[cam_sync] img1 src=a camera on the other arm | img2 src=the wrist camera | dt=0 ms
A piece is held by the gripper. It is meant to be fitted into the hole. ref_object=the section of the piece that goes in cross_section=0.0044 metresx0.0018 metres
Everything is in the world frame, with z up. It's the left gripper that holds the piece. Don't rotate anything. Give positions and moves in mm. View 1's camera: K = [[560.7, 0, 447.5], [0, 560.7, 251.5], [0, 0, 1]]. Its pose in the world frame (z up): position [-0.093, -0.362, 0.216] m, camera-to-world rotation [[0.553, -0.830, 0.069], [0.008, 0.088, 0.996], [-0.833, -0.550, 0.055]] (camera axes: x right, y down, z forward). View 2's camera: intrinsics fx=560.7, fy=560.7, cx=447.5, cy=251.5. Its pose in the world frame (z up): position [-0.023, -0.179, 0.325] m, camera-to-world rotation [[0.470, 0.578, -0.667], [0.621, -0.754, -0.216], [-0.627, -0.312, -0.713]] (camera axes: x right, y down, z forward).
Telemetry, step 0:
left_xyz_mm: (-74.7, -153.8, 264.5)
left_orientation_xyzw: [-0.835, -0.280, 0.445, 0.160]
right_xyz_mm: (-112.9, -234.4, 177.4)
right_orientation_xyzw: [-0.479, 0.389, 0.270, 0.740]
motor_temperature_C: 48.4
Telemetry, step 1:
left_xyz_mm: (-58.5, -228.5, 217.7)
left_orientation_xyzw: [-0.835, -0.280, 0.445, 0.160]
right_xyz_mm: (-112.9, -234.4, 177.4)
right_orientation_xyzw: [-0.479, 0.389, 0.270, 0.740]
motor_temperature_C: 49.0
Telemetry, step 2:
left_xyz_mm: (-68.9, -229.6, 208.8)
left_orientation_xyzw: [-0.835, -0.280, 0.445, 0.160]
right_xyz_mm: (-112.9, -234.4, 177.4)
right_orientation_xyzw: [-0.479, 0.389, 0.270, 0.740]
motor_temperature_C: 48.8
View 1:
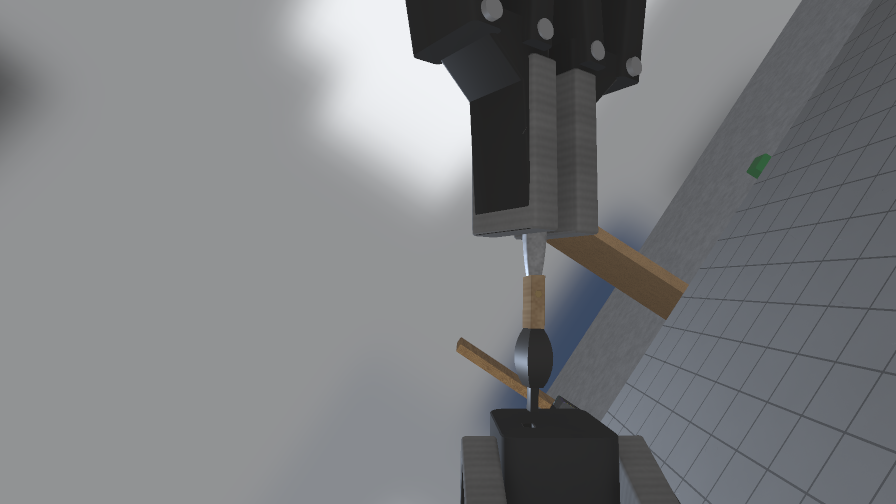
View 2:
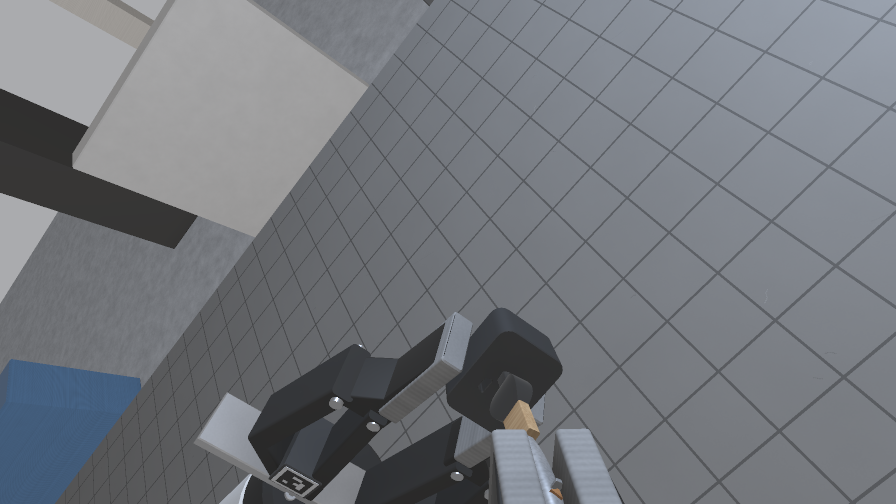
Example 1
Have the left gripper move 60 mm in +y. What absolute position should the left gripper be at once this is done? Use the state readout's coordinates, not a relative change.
(-68.9, -169.6, 208.8)

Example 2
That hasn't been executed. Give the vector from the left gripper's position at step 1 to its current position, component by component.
(-10.4, -1.1, -8.9)
